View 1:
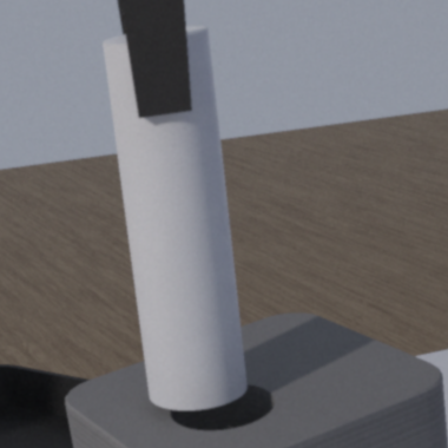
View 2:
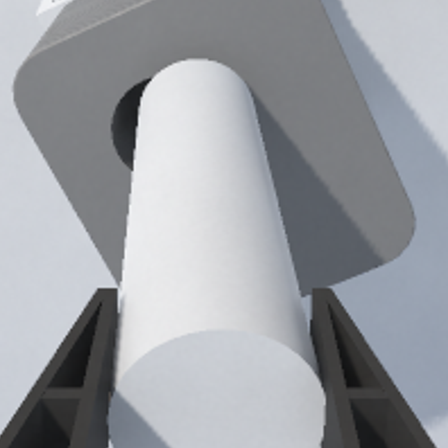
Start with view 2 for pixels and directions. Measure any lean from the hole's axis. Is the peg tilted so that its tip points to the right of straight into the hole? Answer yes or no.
no
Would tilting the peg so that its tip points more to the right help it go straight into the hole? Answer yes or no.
yes
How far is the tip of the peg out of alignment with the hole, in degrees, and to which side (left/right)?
3 degrees, left
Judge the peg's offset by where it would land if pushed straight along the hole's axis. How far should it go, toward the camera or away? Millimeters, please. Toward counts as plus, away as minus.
-6.1 mm
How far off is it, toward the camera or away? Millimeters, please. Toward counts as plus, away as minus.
+6.1 mm
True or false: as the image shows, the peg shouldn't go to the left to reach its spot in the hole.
False
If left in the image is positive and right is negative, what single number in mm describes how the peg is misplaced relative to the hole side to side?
-5.5 mm
